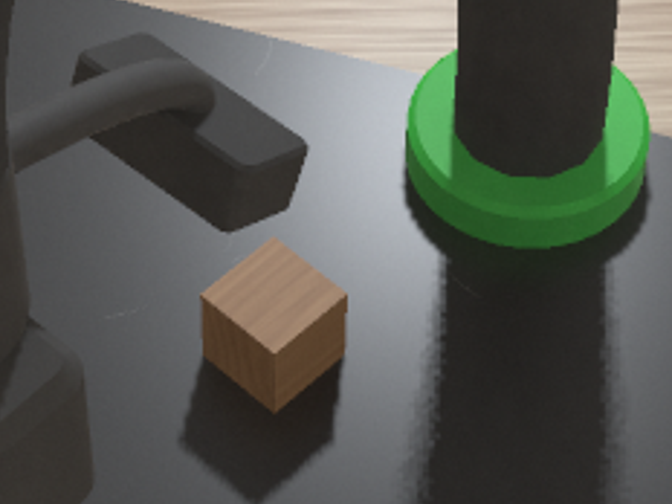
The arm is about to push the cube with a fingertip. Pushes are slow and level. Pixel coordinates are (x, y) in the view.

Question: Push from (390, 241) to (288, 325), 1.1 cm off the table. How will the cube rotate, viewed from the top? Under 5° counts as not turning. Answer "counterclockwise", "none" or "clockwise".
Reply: none
